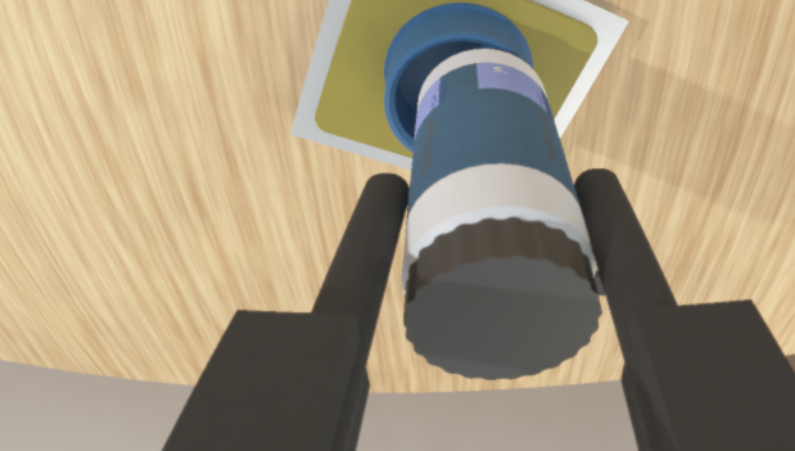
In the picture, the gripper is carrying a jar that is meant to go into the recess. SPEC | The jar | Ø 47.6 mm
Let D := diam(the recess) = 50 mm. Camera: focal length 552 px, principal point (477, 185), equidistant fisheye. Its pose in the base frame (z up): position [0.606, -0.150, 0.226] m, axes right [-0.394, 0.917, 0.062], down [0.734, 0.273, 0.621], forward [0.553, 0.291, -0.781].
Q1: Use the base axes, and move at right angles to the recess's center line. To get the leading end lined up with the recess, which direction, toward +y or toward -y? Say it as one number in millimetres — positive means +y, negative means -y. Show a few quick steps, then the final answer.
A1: Move to the right ≈ -7.8 mm, along [-0.47, 0.88, 0.00]
Move further from the camera ≈ -0.4 mm, along [0.88, 0.47, 0.00]
y: -7.8 × 0.88 + -0.4 × 0.47 = -7.1 mm
Answer: -7.1
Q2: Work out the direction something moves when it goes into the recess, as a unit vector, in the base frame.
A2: [0.00, 0.00, -1.00]
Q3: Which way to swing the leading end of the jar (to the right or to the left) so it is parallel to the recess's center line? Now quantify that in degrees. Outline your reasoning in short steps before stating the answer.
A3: Leading end at (482, 105)
50 mm back along its center line: (490, 187)
If it were straight, that would be at (494, 190)
The difference has a component of 3.6 px to the left
At about 3.37 px/mm, that's 3.6 / 3.37 = 1.1 mm
Its back end leans asin(1.1 / 50) = 1° that way, so its leading end points to the right
Answer: Left, 1 deg
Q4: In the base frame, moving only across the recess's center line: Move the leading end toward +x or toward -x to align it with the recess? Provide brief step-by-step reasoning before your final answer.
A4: Move to the right ≈ -7.8 mm, along [-0.47, 0.88, 0.00]
Move further from the camera ≈ -0.4 mm, along [0.88, 0.47, 0.00]
x: -7.8 × -0.47 + -0.4 × 0.88 = 3.3 mm
Answer: +x
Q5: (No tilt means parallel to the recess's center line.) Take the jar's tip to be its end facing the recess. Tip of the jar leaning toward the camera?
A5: No
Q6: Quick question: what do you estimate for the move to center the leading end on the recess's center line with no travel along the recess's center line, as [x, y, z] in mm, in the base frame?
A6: [3.4, -7.0, 0.0]
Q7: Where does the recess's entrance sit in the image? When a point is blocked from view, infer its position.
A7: (461, 104)
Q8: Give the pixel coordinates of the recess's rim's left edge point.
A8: (395, 112)
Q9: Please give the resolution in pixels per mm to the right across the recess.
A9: 2.7
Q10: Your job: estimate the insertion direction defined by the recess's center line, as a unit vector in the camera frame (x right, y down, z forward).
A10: [-0.06, -0.62, 0.78]
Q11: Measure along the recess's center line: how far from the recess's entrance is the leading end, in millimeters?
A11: 1.9 mm
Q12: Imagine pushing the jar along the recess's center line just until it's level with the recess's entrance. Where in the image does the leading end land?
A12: (482, 103)
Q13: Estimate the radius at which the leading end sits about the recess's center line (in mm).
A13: 7.8 mm
